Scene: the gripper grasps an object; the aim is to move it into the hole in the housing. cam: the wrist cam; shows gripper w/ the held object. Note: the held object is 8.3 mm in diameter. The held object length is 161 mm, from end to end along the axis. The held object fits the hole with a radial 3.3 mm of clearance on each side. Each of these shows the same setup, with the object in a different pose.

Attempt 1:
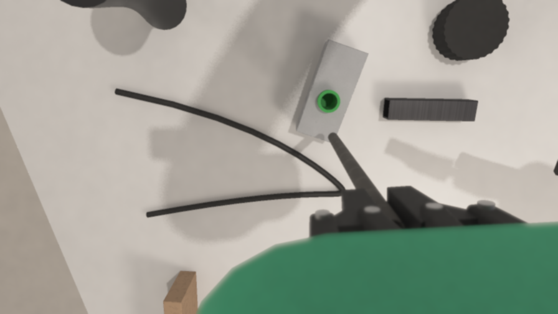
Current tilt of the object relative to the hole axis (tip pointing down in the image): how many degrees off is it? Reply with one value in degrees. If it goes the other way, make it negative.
0

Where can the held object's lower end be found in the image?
(332, 137)

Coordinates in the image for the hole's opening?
(329, 101)

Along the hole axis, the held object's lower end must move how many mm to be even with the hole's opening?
Hard to tell from nearly end-on: probably 15 to 44 mm. A side view would help.

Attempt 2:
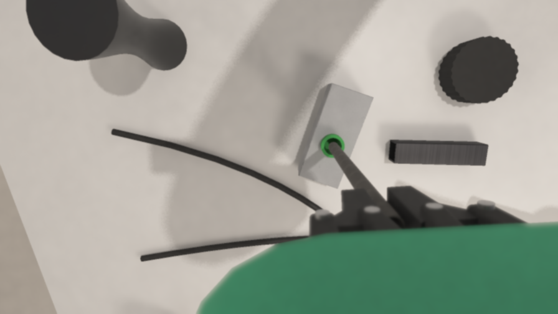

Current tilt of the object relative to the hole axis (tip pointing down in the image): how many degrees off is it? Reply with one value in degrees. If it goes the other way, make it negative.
0

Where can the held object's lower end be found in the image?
(333, 147)

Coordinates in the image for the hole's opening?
(332, 146)

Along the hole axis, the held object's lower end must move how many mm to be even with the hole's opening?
Hard to tell from nearly end-on: probably 0 to 22 mm. A side view would help.
